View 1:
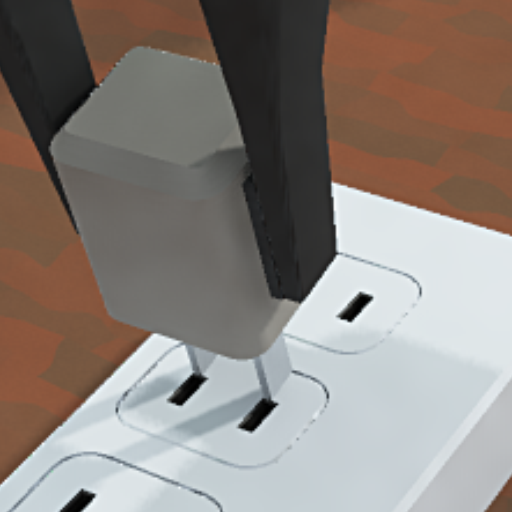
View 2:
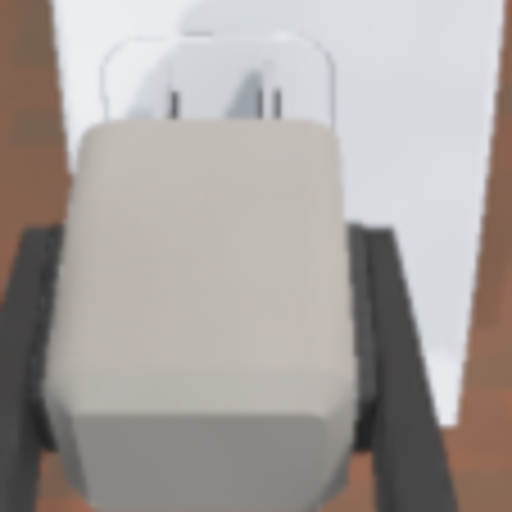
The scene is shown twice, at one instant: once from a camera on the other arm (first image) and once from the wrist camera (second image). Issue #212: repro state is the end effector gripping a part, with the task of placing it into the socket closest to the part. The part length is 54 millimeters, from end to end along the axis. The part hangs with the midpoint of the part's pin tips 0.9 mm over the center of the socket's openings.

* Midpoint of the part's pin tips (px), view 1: x=243, y=373
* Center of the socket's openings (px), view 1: x=222, y=402
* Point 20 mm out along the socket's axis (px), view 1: x=212, y=297
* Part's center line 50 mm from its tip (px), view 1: x=173, y=129
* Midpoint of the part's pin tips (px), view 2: x=216, y=76
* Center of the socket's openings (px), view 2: x=218, y=116
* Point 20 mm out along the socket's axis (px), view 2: x=218, y=212
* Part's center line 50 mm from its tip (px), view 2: x=203, y=430
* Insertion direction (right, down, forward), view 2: [-0.04, -0.51, 0.86]
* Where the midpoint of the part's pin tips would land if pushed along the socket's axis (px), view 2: x=216, y=72
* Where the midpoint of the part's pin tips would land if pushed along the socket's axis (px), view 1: x=243, y=378
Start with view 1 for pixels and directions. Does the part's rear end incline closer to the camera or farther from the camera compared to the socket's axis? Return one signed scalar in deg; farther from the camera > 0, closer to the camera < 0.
-8
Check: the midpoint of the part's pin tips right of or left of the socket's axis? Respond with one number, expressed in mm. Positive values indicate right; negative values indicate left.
3.6
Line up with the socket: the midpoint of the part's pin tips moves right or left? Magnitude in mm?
Left, 3.6 mm
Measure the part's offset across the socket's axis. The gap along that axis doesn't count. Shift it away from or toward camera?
Toward
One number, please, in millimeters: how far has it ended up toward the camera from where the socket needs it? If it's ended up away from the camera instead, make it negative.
-5.2 mm
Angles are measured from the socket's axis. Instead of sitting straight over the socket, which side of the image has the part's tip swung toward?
Right
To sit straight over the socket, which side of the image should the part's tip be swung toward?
Left
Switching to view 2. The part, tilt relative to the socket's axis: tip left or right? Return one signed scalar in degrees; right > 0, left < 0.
1
